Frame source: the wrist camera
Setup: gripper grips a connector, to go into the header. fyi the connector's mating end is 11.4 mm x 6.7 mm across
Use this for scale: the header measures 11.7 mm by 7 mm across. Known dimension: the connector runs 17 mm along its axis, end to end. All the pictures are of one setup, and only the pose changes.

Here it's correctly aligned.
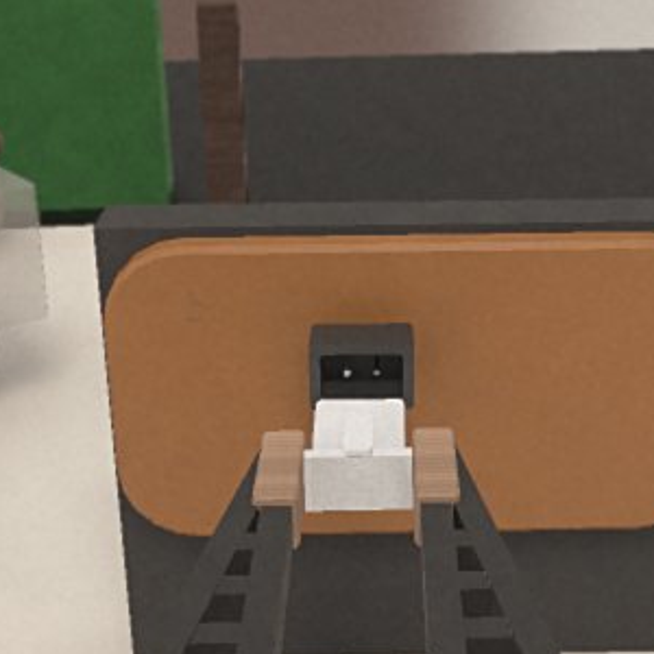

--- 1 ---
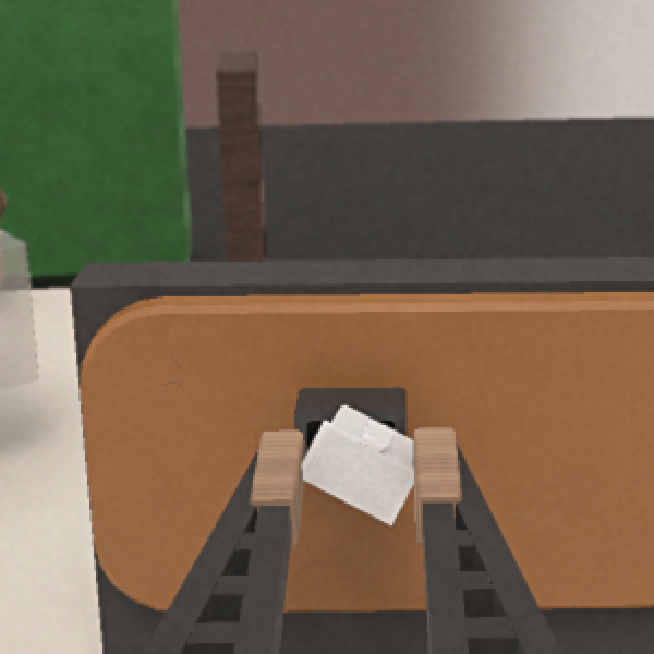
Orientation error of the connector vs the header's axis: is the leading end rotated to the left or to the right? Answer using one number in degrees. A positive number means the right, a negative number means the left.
5
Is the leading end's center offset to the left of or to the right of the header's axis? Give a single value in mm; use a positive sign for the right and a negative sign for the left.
3
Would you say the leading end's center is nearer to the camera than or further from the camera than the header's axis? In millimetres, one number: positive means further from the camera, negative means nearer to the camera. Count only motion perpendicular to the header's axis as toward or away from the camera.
-1
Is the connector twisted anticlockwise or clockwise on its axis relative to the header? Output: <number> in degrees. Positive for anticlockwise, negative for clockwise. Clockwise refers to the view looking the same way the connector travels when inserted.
-27
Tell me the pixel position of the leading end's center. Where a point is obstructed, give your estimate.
[370, 445]
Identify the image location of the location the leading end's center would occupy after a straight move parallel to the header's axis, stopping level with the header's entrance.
[370, 441]
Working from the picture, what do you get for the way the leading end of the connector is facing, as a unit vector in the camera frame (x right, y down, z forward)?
[0.05, -0.12, 0.99]

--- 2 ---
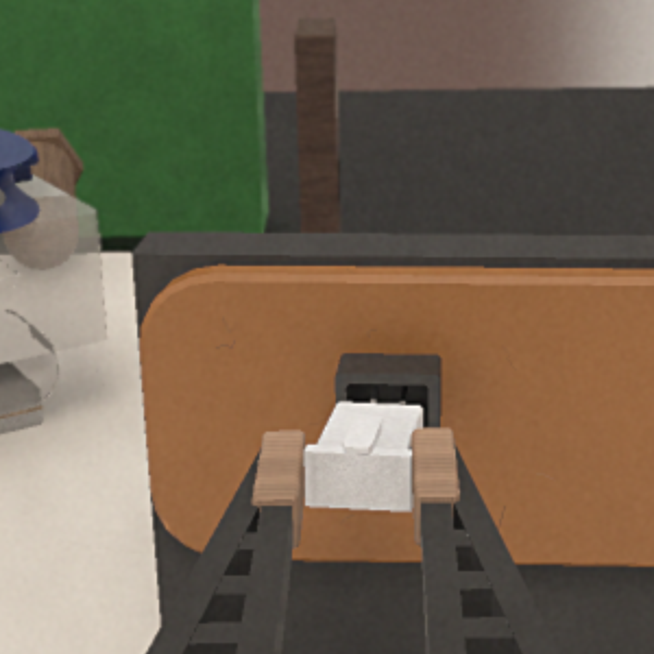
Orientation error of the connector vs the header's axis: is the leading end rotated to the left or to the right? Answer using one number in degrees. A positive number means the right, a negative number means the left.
5
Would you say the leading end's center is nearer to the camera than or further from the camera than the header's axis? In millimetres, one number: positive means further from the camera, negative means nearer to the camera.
-4
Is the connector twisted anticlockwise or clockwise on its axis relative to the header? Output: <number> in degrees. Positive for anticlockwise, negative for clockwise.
0
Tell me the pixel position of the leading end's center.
[379, 426]
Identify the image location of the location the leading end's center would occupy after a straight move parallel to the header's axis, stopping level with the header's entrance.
[387, 382]
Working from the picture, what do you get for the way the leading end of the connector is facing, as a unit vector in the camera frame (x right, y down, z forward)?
[0.12, -0.32, 0.94]

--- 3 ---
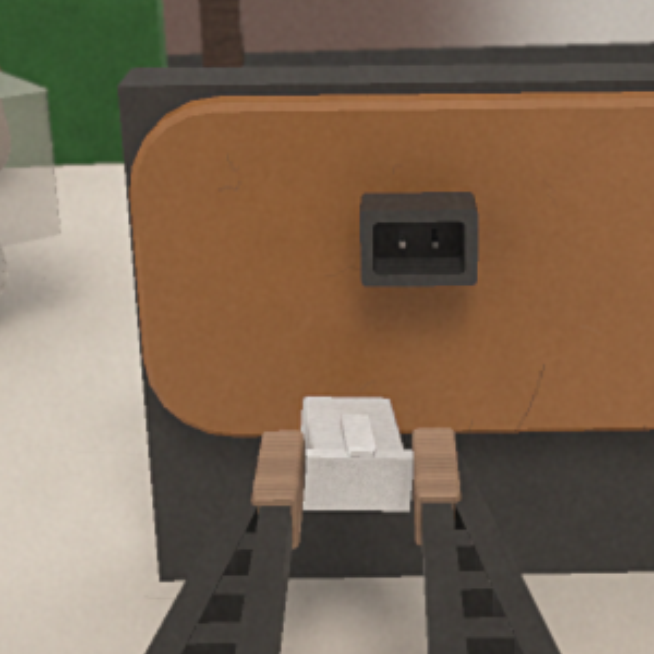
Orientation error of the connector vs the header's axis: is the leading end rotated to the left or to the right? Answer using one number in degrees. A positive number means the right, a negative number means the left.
-7
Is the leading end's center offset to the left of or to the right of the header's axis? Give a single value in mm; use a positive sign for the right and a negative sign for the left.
-9
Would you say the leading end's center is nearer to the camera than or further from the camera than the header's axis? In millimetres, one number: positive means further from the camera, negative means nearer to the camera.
23
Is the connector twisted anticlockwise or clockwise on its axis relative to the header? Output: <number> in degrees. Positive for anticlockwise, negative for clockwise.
-6
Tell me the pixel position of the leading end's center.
[345, 419]
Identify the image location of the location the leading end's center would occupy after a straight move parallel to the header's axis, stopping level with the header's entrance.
[345, 416]
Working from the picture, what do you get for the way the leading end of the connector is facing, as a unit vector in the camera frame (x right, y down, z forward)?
[-0.15, -0.40, 0.91]

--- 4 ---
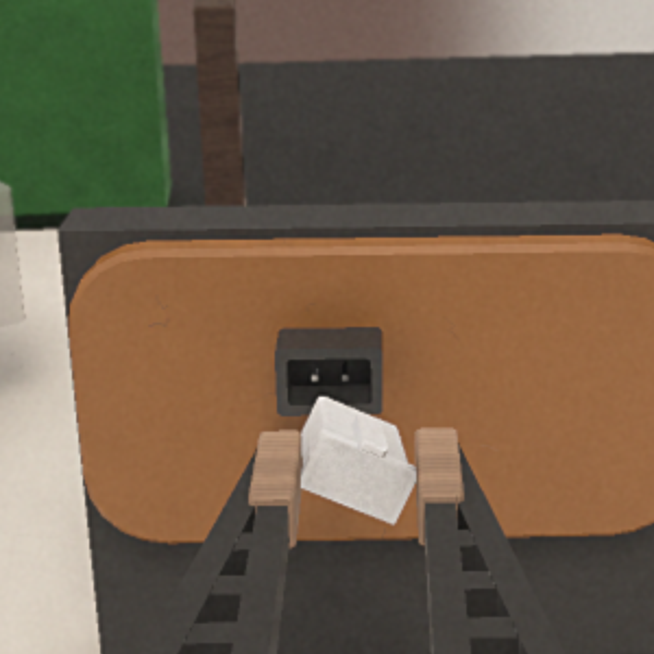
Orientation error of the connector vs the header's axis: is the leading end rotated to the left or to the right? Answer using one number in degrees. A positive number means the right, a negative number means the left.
-5
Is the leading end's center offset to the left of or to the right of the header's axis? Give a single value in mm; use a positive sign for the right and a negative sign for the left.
3
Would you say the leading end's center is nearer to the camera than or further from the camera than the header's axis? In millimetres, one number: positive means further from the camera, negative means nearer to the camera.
2
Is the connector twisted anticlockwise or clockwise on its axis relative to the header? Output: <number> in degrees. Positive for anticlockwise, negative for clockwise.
-26
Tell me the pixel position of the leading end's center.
[348, 432]
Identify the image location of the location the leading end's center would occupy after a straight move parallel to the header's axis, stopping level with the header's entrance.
[350, 394]
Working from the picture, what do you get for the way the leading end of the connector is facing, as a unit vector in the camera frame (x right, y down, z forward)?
[-0.12, -0.26, 0.96]

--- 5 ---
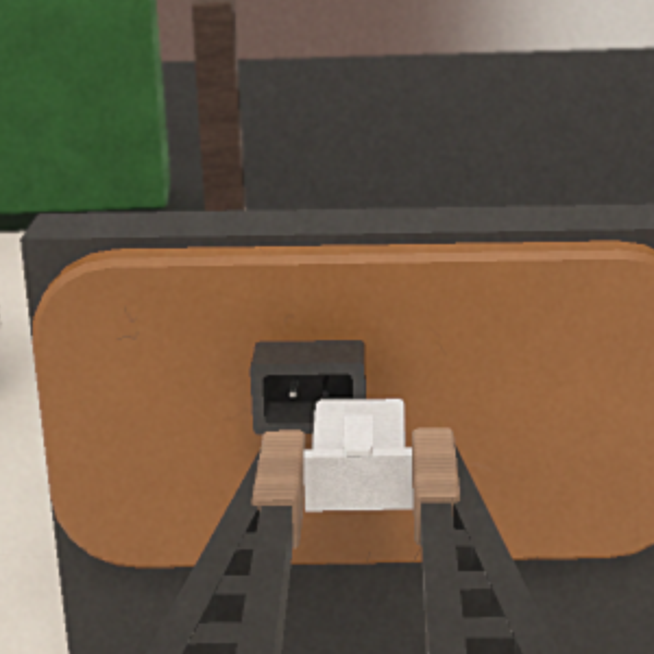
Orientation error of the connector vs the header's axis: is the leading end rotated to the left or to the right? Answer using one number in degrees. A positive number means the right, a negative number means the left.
0
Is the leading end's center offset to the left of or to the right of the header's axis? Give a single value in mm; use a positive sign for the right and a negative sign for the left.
7
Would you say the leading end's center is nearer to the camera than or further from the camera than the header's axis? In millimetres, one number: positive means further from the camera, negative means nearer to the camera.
3
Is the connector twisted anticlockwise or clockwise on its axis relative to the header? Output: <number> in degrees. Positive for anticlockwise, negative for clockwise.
0
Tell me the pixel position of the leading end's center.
[360, 422]
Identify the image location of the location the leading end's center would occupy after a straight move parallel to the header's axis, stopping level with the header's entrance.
[360, 420]
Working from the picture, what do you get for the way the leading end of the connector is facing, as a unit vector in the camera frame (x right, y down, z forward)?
[-0.03, -0.37, 0.93]

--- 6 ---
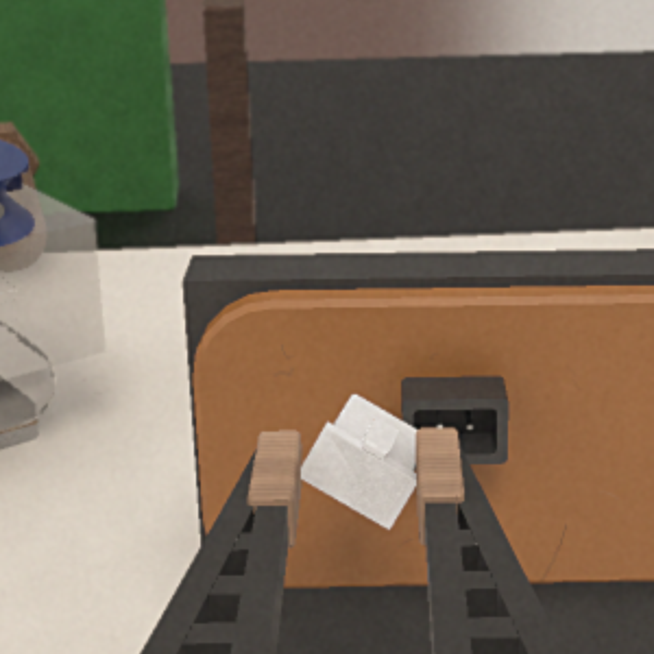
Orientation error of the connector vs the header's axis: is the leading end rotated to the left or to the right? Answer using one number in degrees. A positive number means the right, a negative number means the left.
8
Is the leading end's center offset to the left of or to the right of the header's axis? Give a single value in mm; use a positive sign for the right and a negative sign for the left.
-10
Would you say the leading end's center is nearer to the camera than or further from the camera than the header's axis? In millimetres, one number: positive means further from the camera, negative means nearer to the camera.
-5
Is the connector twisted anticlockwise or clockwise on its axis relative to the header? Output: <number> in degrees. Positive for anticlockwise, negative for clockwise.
-29
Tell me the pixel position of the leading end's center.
[379, 434]
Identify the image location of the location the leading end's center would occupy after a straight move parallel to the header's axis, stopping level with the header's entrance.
[379, 401]
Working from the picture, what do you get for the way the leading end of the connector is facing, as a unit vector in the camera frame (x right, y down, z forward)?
[0.12, -0.23, 0.96]

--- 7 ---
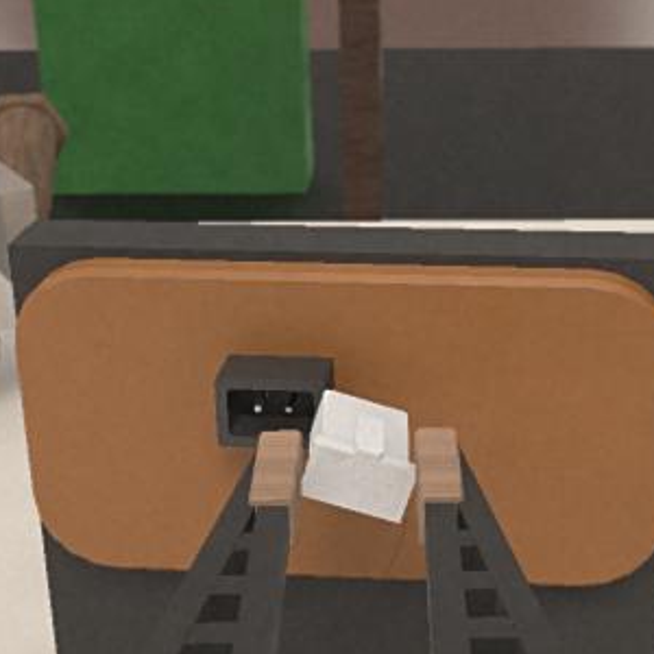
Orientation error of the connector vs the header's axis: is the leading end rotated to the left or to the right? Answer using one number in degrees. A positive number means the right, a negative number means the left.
-6
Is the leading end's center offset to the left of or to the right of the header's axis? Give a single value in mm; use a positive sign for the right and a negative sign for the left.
11
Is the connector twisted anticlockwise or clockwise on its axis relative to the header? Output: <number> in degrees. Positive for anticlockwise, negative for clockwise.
-19
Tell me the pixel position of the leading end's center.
[359, 422]
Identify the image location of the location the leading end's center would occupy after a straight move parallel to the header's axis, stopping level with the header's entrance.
[360, 419]
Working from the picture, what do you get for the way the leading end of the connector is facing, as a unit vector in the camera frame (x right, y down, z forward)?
[-0.03, -0.37, 0.93]
